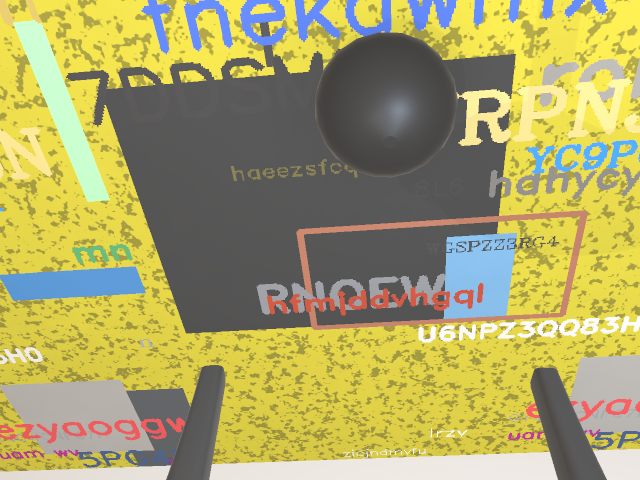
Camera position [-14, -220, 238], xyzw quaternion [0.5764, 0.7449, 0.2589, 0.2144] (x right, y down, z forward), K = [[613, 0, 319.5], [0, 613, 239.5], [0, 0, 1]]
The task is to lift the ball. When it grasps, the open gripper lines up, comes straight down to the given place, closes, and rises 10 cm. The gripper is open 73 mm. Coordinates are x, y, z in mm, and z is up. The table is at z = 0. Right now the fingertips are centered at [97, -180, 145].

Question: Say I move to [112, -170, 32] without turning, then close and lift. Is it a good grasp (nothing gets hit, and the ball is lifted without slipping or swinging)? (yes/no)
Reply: no

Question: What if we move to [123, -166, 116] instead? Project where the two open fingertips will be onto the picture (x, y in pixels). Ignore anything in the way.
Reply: [271, 357] and [512, 358]

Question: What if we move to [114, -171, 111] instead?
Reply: [264, 322] and [507, 323]

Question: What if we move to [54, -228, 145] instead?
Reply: [3, 188] and [397, 188]
